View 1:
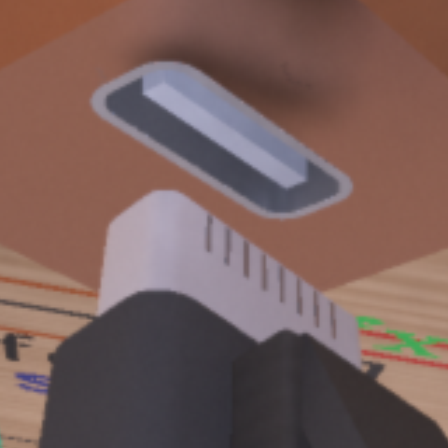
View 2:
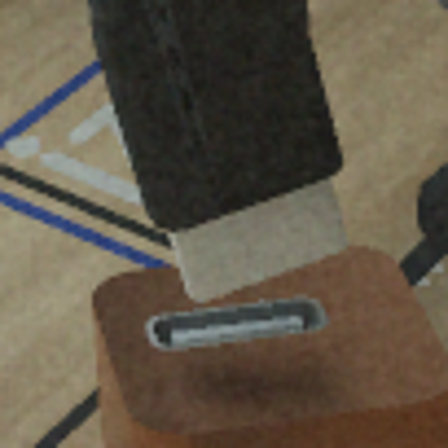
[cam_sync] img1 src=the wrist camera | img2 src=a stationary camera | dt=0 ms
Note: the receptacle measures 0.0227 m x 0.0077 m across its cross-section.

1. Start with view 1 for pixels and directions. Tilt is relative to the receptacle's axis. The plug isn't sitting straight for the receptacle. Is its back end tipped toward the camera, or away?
Toward
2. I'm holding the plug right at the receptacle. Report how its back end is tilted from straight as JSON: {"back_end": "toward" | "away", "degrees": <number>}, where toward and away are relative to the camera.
{"back_end": "toward", "degrees": 15}
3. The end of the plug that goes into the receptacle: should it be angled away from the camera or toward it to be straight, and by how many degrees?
Toward the camera, 15°
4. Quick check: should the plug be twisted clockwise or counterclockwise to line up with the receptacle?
clockwise
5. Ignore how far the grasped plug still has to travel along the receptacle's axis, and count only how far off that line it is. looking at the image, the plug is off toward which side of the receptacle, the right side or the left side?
the right side
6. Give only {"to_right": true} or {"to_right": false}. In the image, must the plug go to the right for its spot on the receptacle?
{"to_right": false}
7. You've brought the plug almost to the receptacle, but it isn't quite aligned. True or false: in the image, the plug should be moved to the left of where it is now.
True
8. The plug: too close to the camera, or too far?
Too far
